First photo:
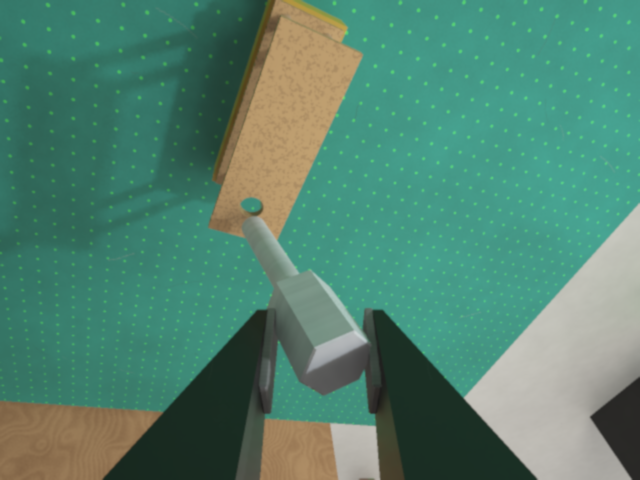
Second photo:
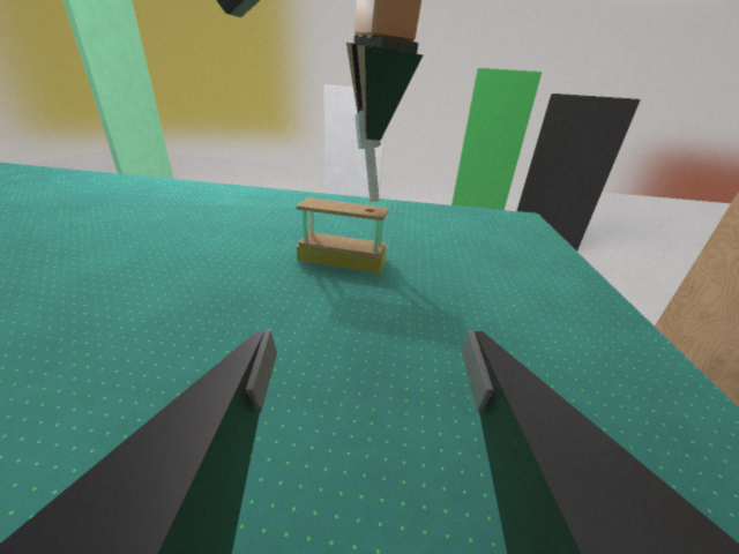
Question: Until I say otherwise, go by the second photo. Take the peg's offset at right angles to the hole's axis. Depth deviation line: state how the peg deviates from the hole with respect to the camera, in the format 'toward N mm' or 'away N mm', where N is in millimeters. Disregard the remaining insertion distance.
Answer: away 1.2 mm
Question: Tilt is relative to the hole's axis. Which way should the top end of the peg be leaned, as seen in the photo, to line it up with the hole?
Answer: Right
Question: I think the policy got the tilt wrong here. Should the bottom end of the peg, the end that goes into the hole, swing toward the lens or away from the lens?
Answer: away
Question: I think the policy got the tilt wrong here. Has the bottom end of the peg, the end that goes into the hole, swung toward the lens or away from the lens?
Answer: toward
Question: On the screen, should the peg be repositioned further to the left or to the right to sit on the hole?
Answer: It should be repositioned further to the left.
